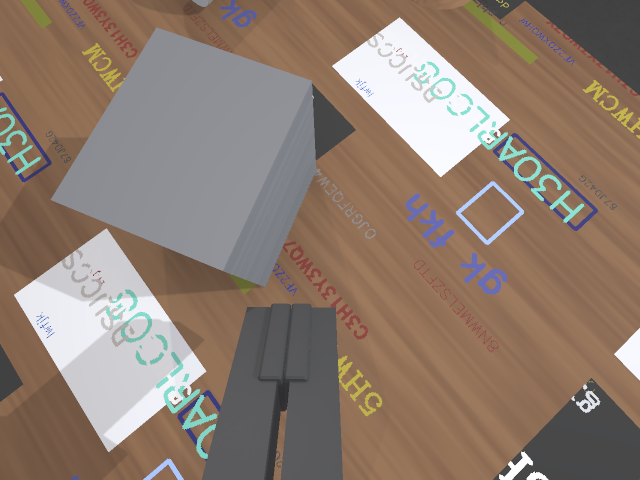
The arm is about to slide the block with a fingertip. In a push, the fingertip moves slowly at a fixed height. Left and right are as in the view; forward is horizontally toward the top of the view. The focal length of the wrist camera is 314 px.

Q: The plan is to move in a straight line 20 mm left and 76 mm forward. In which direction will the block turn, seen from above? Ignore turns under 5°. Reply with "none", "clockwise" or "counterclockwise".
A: counterclockwise

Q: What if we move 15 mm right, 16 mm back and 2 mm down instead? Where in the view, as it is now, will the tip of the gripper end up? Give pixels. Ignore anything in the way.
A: (337, 372)

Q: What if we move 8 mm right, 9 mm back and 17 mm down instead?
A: (316, 342)
